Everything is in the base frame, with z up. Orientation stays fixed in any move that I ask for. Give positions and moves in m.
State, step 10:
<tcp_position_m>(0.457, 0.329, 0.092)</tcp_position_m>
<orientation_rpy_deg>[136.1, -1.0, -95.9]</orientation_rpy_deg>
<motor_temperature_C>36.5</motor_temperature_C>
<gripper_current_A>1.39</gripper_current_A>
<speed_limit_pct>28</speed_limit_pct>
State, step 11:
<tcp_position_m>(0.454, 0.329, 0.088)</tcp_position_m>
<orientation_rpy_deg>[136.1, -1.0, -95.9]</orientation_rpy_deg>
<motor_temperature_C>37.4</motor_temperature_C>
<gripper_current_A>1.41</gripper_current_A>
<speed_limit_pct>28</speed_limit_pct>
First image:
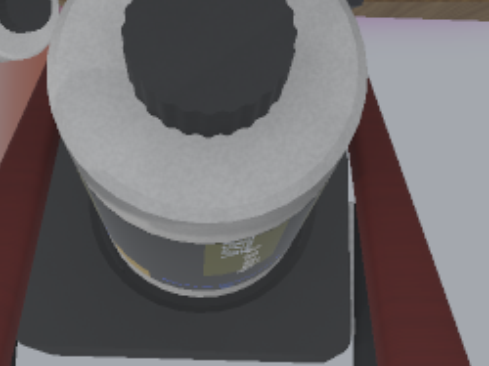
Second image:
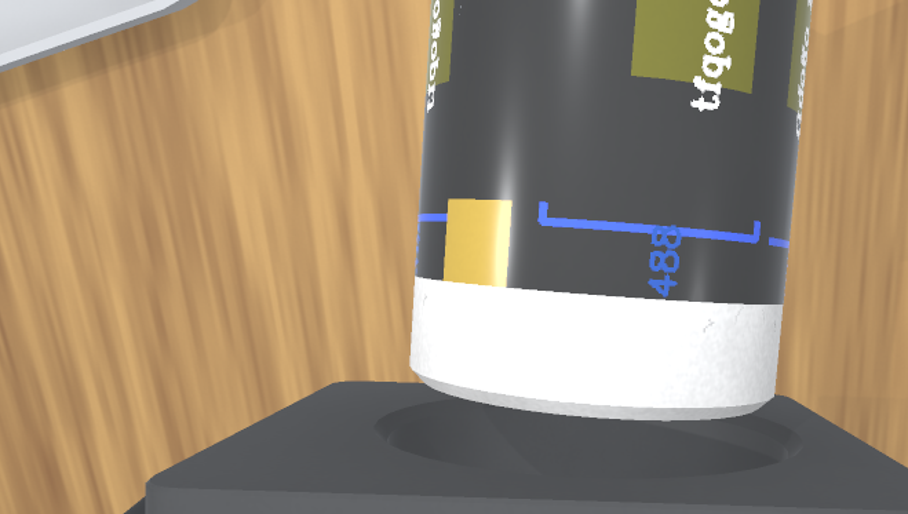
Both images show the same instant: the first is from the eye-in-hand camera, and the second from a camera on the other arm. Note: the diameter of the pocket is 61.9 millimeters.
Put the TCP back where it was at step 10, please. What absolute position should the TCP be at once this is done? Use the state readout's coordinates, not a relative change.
(0.457, 0.329, 0.092)

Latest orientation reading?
[136.1, -1.0, -95.9]
